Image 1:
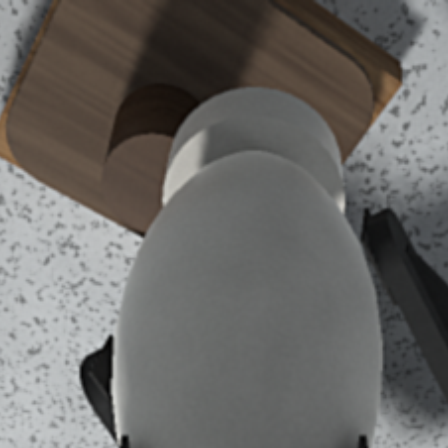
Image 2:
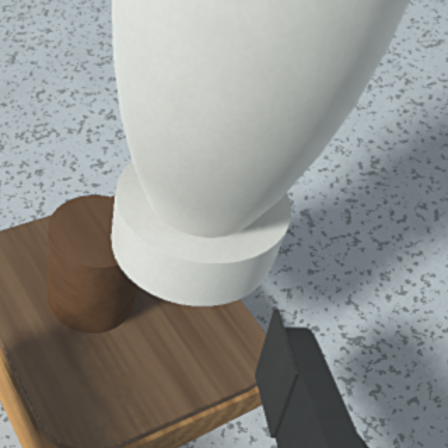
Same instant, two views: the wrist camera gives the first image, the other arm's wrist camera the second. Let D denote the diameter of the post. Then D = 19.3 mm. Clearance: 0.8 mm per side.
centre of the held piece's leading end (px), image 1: (254,173)
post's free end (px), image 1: (155,186)
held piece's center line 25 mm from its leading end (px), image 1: (252,248)
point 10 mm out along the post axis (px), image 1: (151,214)
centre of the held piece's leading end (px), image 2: (191,243)
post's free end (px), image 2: (97,229)
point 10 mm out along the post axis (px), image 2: (101,190)
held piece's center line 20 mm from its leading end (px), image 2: (213,156)
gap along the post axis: 3.3 mm
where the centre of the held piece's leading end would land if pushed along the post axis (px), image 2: (188,255)
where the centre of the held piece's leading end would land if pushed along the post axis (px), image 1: (254,164)
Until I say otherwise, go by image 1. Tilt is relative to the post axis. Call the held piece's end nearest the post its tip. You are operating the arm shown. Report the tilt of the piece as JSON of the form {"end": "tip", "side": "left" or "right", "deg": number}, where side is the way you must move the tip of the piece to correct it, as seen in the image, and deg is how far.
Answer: {"end": "tip", "side": "left", "deg": 2}
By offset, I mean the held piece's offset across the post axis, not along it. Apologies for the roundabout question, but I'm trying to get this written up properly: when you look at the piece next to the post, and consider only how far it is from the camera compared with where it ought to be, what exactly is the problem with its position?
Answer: It's too close to the camera
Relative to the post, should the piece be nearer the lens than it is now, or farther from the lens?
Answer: Farther
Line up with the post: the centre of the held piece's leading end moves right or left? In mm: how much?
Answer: 17.4 mm left
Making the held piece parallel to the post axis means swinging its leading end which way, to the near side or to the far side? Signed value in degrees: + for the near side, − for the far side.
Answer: 0
